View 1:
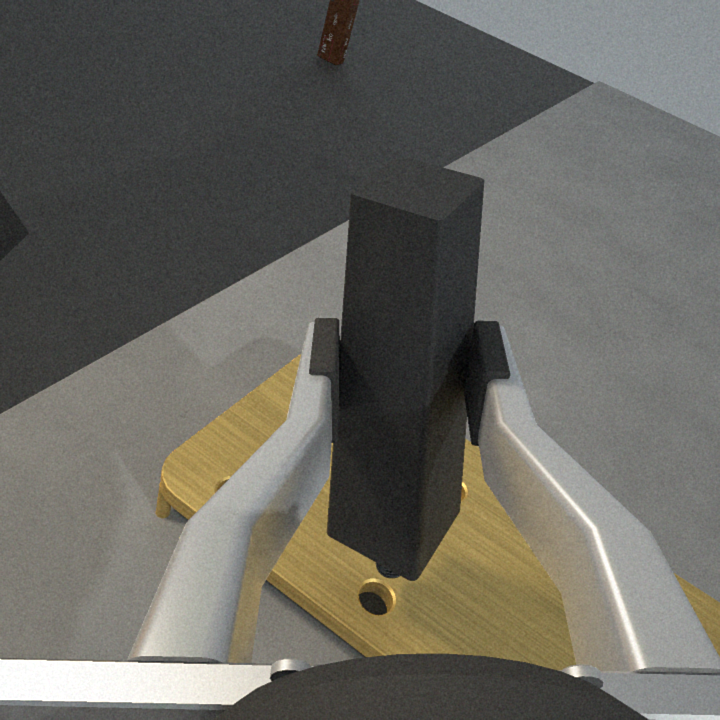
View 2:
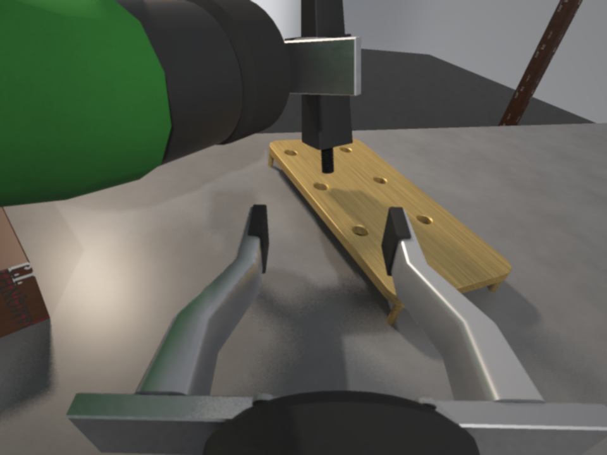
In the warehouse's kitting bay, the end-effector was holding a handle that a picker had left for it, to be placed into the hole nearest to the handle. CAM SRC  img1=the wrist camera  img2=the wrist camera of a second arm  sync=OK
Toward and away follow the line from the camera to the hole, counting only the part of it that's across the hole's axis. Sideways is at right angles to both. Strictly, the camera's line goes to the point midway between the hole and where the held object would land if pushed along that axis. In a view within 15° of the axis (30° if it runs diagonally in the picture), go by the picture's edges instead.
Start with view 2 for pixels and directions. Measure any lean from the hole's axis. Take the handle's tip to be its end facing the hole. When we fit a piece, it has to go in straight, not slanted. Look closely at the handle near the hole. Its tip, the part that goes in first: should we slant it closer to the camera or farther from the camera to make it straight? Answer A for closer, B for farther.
B
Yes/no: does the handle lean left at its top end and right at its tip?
yes
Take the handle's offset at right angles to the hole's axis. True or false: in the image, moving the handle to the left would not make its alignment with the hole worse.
True
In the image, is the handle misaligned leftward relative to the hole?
No
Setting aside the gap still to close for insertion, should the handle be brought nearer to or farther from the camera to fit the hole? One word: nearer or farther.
nearer
